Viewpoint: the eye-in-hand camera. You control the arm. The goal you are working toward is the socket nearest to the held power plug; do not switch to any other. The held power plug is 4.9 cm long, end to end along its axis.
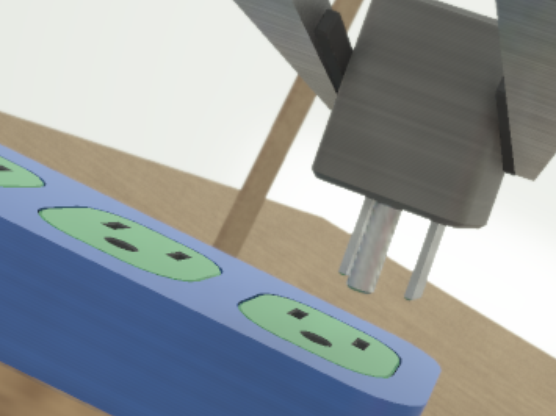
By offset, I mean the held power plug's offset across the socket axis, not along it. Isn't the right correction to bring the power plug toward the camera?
No
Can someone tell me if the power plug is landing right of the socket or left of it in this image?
It's landing right of it.
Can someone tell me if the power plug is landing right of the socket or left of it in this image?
It's landing right of it.
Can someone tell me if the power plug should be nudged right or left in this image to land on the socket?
It should be nudged left.
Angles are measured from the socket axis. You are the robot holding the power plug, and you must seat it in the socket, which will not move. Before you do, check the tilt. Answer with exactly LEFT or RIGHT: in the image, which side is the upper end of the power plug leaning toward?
LEFT
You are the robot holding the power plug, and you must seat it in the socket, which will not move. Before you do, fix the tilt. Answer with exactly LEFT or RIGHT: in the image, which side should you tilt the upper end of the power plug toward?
RIGHT
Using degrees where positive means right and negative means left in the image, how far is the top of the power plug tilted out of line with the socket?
-6°
